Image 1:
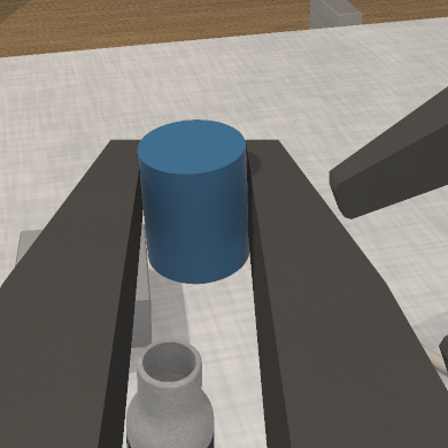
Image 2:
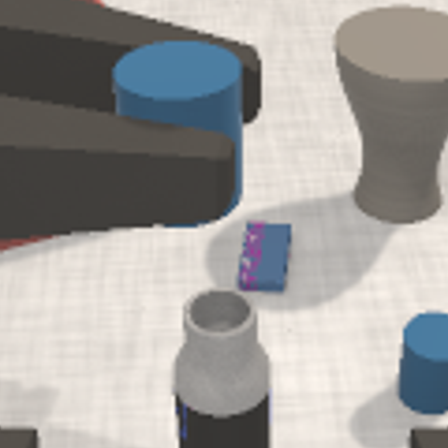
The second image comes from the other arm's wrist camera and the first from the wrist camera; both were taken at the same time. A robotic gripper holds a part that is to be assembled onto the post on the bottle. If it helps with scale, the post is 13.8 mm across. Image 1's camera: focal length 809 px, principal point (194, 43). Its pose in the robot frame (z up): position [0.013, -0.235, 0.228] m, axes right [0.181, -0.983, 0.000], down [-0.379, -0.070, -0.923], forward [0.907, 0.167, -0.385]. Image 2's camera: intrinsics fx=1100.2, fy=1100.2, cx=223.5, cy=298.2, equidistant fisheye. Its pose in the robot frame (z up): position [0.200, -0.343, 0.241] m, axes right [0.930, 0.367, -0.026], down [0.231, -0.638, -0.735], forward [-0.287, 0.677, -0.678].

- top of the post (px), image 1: (169, 361)
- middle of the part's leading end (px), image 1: (198, 251)
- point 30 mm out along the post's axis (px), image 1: (167, 243)
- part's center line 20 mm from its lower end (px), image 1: (192, 161)
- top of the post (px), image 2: (219, 310)
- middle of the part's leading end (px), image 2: (182, 194)
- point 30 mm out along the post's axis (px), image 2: (214, 181)
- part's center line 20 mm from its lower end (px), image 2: (178, 87)
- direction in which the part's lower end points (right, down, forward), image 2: [0.01, 0.77, 0.63]
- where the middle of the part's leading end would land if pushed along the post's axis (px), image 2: (191, 331)
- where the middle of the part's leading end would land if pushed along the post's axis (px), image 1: (198, 376)
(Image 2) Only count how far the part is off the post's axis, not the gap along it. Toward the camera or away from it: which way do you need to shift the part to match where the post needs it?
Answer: Away
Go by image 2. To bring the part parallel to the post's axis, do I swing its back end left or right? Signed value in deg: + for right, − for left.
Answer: -1
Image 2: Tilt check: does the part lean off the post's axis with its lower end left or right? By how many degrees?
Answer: left, 1°
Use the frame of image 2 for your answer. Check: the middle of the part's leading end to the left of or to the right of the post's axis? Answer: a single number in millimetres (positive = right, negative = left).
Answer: -5.4
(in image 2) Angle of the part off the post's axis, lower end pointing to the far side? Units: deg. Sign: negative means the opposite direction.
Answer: -3
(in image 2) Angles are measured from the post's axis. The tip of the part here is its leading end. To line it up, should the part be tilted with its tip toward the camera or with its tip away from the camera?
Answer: Tilt it 3° with its tip away from the camera.
